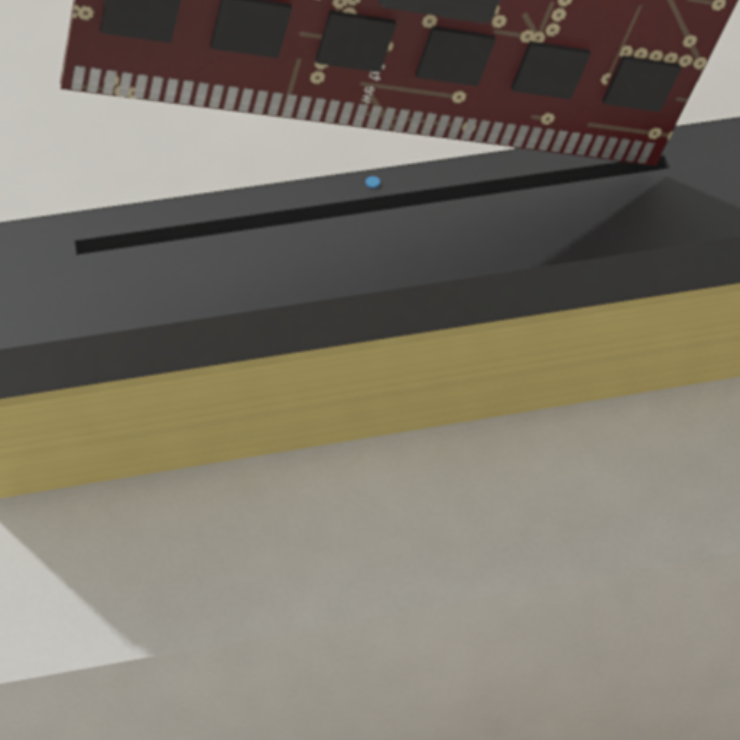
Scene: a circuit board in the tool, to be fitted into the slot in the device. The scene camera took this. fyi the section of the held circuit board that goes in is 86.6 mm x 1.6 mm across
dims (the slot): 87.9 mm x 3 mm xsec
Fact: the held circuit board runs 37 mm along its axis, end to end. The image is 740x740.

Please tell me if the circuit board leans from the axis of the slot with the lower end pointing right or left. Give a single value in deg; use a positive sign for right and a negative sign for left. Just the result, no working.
-17
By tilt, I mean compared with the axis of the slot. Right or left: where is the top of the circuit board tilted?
right
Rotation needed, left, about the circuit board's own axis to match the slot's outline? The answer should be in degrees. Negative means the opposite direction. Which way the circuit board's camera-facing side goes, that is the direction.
-1
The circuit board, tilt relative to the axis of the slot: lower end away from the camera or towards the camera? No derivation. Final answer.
towards
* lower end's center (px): [377, 127]
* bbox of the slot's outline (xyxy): [80, 155, 664, 254]
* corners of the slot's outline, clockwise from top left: [80, 239], [659, 155], [664, 169], [82, 254]
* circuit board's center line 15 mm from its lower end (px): [408, 35]
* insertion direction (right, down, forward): [-0.01, 0.57, 0.82]
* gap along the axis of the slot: 0.015 m
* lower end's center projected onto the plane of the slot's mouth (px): [379, 205]
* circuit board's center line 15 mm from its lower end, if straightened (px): [375, 39]
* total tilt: 18°
